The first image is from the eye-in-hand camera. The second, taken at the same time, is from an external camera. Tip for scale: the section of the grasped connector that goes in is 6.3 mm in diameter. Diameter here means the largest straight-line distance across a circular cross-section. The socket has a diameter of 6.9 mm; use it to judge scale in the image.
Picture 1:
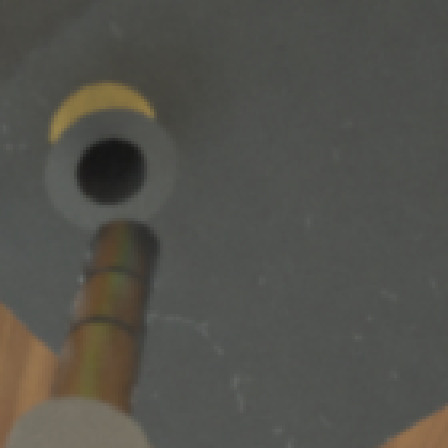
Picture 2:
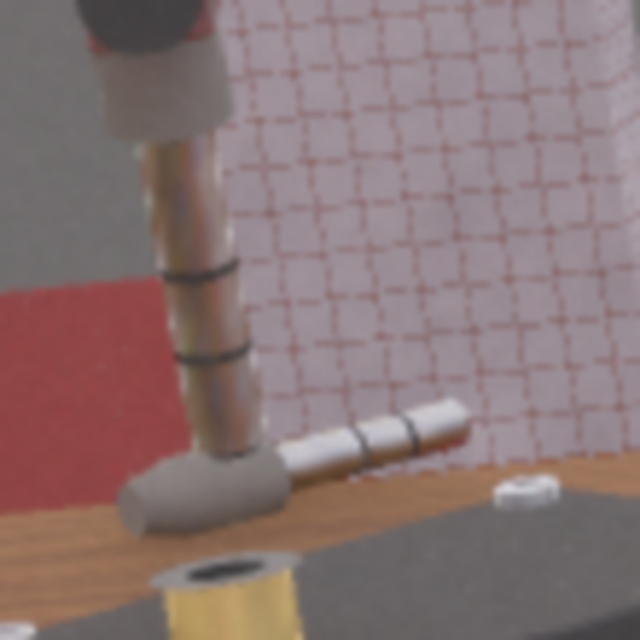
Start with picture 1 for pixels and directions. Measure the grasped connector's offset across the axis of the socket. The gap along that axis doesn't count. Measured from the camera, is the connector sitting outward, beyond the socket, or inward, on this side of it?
Outward
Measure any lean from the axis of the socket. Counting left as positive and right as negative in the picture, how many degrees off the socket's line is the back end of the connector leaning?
12.7°
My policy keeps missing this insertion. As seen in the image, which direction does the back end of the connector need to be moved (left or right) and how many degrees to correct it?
Right, 12.7 degrees
